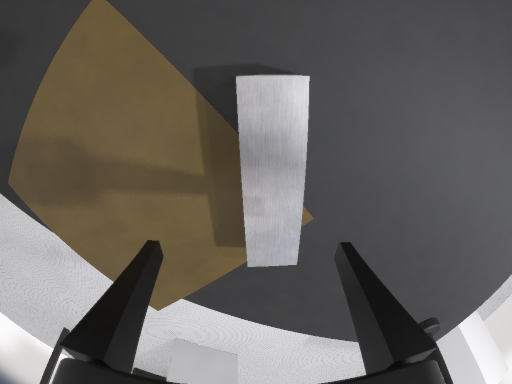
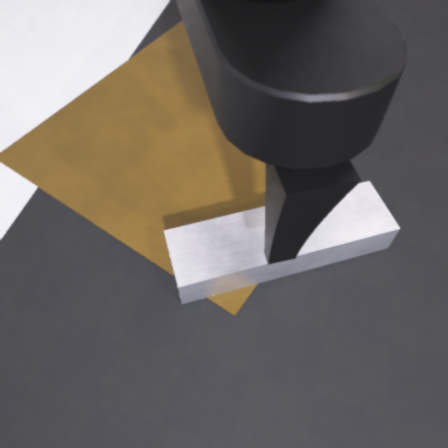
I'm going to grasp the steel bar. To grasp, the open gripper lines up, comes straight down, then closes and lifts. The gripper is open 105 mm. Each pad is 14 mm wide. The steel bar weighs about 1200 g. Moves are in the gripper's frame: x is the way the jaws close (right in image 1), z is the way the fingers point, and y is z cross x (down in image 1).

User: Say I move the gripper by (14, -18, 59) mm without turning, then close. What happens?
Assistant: It's held firmly, and lifts cleanly.

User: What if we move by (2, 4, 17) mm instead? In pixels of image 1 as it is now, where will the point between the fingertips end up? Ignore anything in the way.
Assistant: (251, 237)

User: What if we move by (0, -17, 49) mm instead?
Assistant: (249, 186)

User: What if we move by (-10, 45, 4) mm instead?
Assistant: (234, 292)

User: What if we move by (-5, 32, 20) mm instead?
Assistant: (241, 264)

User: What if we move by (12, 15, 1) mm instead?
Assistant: (267, 268)

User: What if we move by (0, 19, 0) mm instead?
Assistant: (248, 273)

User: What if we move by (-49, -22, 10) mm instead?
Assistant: (163, 208)

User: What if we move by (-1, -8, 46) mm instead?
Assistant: (247, 199)
